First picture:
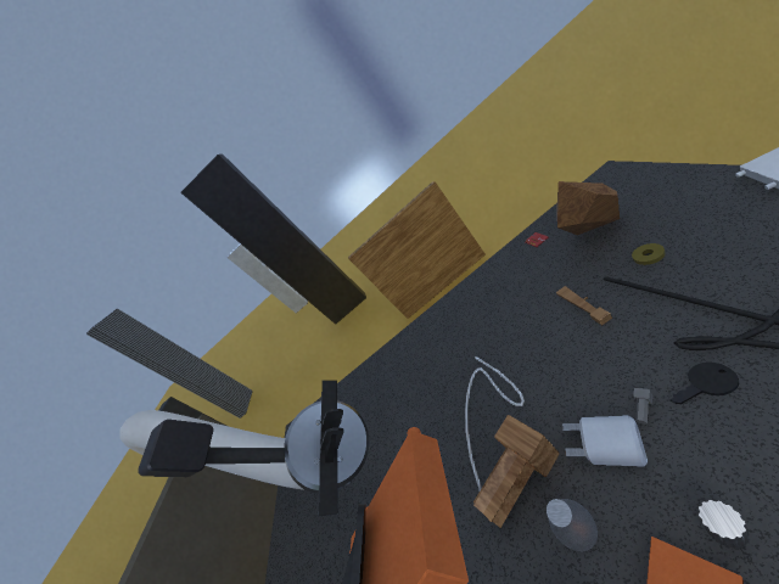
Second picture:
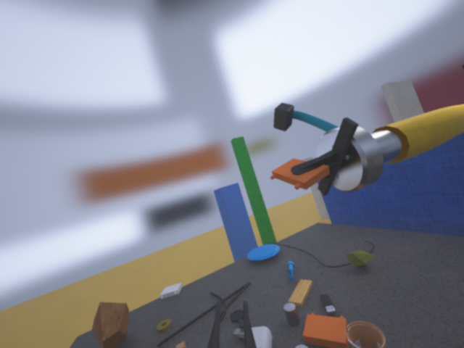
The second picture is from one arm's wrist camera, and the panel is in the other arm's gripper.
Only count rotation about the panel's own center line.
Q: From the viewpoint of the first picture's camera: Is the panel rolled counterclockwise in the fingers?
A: No

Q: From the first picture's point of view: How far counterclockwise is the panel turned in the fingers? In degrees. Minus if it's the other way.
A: -24

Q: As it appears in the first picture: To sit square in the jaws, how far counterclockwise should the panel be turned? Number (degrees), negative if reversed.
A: +24

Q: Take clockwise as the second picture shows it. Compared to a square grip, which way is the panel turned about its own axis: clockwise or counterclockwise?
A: Counterclockwise
